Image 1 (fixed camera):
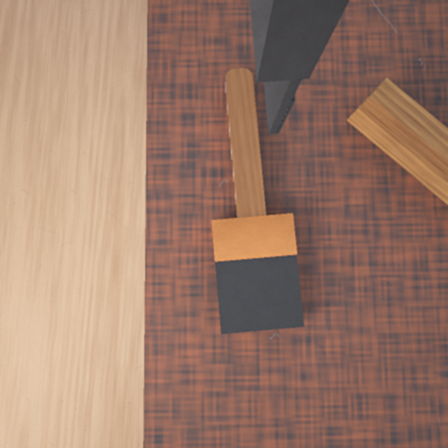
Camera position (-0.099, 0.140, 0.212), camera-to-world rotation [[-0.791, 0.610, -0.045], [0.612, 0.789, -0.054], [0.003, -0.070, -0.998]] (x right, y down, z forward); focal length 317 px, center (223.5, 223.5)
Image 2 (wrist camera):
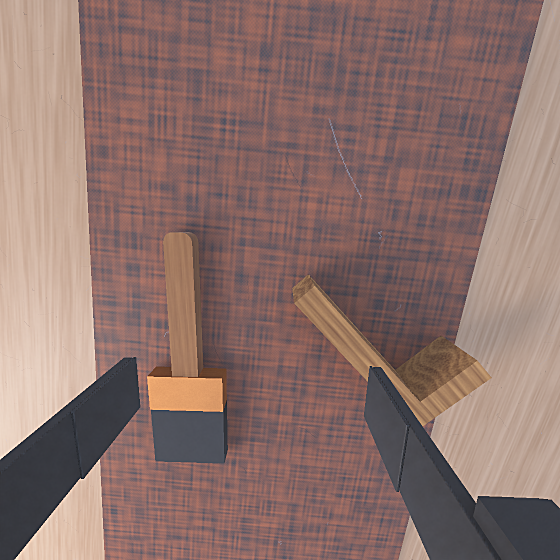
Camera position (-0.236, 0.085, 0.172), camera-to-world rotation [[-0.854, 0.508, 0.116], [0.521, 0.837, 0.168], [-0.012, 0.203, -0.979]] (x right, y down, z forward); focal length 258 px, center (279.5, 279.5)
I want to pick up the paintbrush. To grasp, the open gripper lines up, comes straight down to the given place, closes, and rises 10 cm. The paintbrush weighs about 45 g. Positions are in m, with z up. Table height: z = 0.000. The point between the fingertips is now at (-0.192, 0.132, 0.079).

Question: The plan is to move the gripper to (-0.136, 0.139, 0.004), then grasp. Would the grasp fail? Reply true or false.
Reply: false
